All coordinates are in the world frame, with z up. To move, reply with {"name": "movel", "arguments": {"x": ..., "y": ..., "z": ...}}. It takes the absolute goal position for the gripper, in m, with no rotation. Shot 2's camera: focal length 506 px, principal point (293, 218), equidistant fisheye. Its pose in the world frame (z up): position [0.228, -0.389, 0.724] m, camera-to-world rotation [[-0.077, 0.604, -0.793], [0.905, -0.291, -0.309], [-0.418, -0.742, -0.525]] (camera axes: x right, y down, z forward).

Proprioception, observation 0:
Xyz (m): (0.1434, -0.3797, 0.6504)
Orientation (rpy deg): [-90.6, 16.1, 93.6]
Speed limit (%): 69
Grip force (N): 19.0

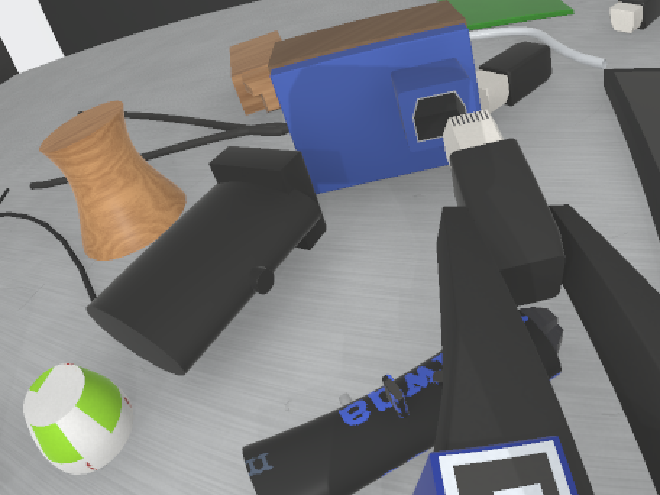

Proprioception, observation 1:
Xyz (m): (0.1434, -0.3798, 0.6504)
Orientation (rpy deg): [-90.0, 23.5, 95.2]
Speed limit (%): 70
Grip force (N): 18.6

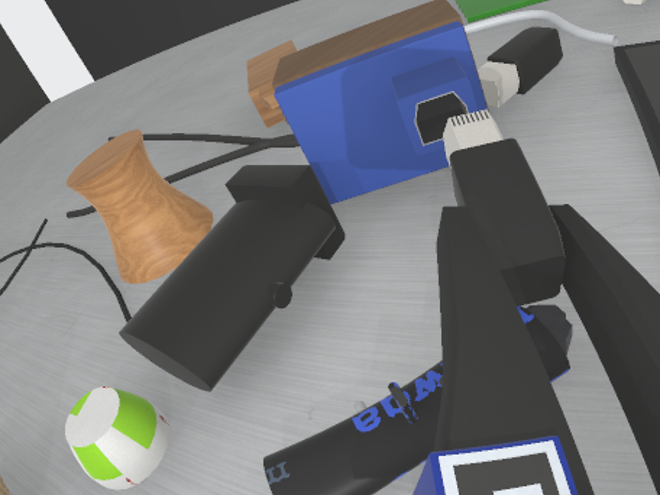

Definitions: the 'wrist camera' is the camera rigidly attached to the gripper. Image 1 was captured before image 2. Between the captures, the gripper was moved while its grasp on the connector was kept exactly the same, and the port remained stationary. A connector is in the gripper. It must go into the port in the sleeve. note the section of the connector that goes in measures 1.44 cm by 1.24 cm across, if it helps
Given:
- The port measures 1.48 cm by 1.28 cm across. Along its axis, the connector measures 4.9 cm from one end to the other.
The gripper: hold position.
{"name": "movel", "arguments": {"x": 0.1434, "y": -0.3798, "z": 0.6504}}
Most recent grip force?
18.6 N
